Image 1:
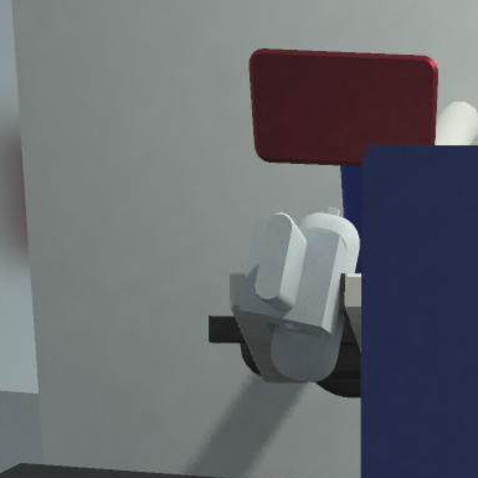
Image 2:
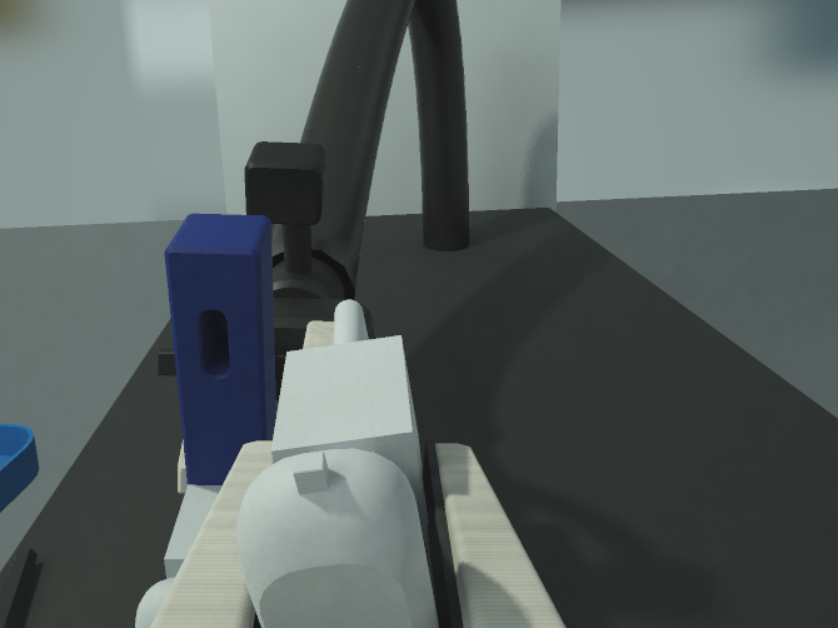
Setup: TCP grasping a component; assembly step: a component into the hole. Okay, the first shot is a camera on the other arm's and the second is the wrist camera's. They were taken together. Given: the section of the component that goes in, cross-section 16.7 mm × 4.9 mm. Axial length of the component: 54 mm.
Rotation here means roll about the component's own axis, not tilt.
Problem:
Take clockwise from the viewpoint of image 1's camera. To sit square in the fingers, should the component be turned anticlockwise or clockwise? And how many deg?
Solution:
anticlockwise, 11°
